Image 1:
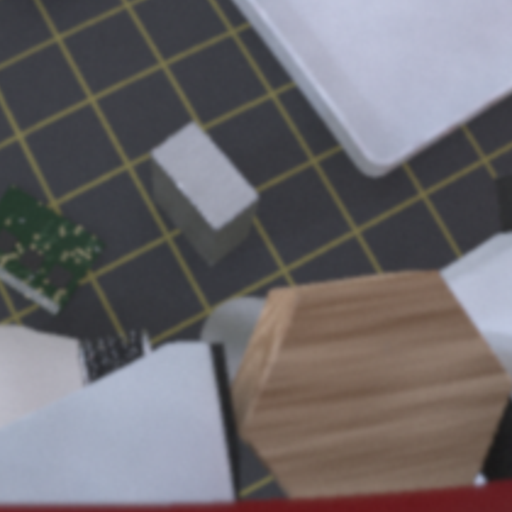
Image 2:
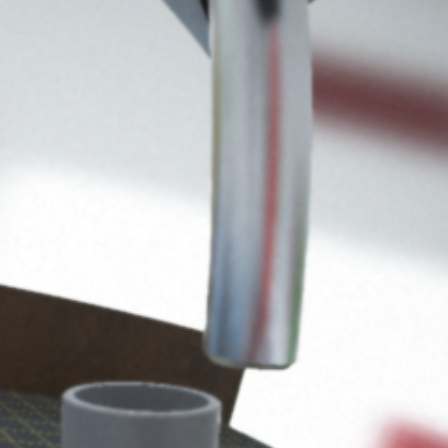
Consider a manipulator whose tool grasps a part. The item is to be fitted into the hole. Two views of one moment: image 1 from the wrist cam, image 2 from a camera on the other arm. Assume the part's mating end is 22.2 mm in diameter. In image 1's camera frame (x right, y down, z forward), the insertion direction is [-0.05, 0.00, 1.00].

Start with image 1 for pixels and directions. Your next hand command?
Tilt the part's rear end 2° left, pivoting on its tip. Shift the part 28.3 mm right and 26.4 mm down in the image. Then push it straight in.
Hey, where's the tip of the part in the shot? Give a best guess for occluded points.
[245, 342]
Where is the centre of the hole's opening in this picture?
[353, 442]
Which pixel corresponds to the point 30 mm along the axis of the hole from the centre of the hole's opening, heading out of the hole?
[386, 470]
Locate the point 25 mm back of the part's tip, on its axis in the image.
[263, 351]
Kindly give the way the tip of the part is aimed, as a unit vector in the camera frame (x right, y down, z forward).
[-0.09, 0.02, 1.00]
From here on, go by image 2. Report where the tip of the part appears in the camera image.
[249, 363]
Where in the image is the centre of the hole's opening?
[141, 396]
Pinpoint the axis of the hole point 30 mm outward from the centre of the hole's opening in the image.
[146, 225]
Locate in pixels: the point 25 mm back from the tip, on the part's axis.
[258, 251]
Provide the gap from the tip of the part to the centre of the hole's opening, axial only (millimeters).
3.2
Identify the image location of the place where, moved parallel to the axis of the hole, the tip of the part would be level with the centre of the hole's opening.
[248, 377]
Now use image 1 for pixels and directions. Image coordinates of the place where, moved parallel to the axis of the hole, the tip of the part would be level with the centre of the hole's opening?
[243, 341]
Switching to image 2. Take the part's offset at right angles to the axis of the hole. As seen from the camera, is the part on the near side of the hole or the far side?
far
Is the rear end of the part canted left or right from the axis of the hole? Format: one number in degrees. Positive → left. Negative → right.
-1
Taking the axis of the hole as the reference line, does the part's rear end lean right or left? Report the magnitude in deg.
1° right
